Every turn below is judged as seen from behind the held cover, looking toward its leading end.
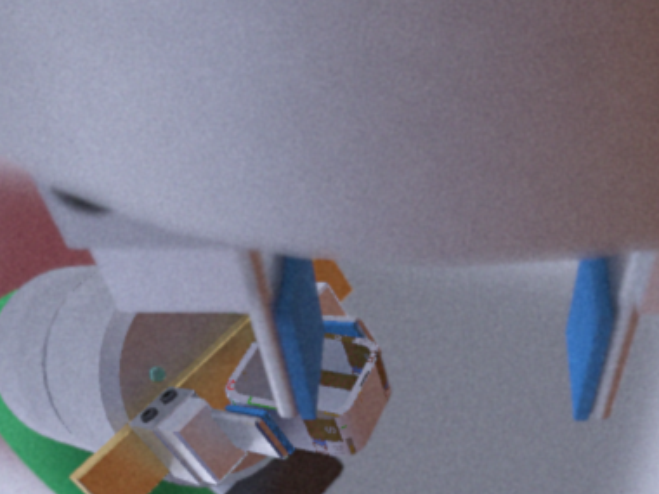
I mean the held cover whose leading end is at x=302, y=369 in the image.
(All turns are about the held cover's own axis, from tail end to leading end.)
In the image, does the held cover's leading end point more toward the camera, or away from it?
Toward
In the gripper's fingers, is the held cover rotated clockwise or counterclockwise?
Clockwise
